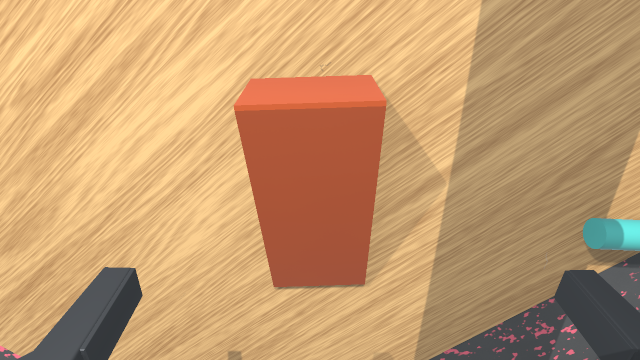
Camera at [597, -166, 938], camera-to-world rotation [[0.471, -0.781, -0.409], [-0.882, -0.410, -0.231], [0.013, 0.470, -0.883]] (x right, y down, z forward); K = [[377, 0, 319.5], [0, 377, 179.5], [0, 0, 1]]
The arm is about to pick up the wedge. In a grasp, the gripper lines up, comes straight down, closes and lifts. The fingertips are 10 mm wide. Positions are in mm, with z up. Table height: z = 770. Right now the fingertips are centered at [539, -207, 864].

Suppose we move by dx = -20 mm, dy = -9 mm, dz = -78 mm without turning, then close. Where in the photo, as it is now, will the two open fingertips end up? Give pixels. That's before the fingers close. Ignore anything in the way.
[215, 200] and [448, 202]

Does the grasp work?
Yes

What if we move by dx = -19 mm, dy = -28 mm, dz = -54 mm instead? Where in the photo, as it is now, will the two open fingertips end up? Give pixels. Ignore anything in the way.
[245, 244] and [503, 246]

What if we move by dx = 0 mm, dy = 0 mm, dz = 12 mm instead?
[118, 317] and [587, 319]

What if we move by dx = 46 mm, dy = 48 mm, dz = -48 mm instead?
[88, 3] and [461, 10]

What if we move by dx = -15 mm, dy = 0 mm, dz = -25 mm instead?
[157, 258] and [483, 260]

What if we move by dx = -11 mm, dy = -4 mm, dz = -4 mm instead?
[147, 304] and [532, 305]

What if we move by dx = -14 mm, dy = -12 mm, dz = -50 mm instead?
[210, 226] and [484, 228]
